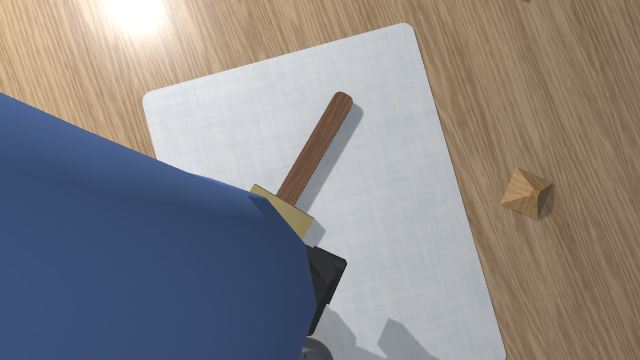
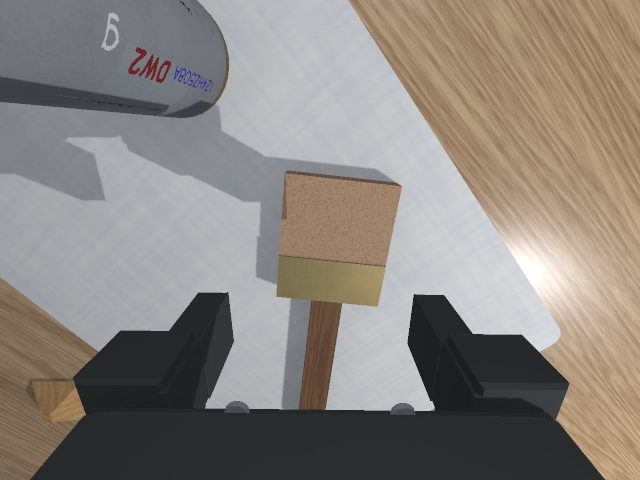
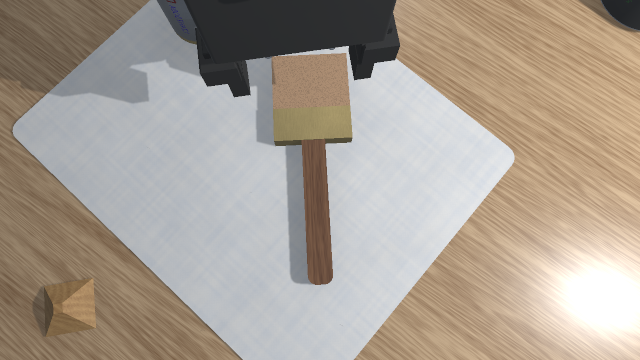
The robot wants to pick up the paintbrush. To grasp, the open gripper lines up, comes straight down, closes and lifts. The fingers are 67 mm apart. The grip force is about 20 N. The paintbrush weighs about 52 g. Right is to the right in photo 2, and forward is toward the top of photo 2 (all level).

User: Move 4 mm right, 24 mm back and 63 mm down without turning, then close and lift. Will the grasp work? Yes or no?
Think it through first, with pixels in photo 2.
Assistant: Open fingertips: [272, 288] and [384, 290]
Their height above the table: 6 mm
Way in: clear.
The fingers overlap it by 7 mm from their tips.
Width at the pads: 61 mm
Once gripped, the pads press on it head-on.
Weight: about 52 g
Center of mass: [327, 289], 2 mm horizontally from the middle of where it's gripped
The pads can hold that.
Answer: Yes

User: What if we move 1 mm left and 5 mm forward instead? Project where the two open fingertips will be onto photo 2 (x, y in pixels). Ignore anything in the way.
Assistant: [226, 305] and [407, 307]

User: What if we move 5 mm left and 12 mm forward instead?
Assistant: [214, 288] and [400, 290]

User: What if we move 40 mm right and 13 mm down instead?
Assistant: [337, 299] and [499, 301]

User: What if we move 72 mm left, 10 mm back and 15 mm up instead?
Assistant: [9, 367] and [206, 369]
